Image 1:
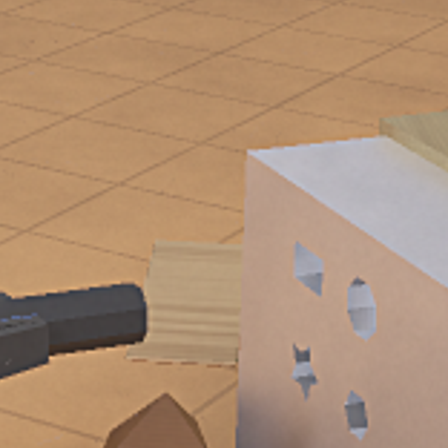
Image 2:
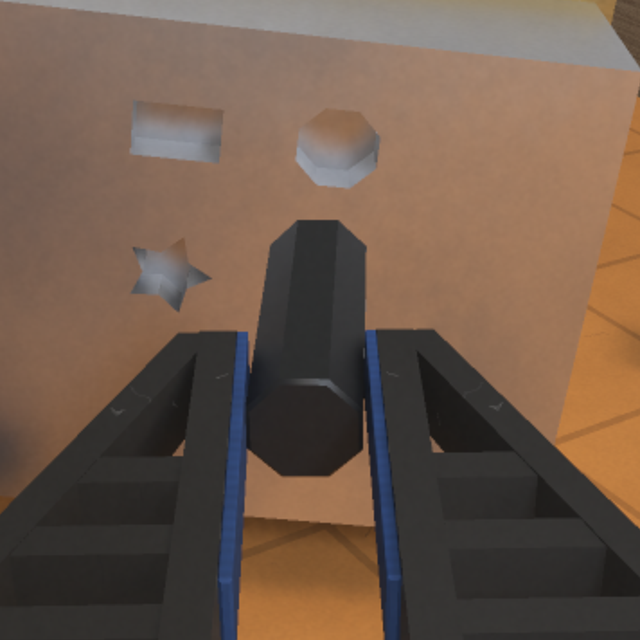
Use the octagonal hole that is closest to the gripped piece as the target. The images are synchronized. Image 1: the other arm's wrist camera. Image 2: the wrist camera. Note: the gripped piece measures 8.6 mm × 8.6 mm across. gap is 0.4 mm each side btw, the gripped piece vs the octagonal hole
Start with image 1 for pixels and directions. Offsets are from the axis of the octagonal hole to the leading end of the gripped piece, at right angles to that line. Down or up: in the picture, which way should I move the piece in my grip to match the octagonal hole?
down

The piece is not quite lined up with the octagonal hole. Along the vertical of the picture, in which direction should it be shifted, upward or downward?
Downward

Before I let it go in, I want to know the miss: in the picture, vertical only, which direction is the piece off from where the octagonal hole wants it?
Up

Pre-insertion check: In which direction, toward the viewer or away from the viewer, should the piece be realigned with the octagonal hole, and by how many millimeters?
Toward the viewer, 1.5 mm

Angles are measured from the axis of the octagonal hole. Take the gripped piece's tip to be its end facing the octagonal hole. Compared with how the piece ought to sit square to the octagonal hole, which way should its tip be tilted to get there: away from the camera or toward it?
Away from the camera

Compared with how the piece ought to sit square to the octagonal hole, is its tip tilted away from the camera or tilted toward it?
Toward it
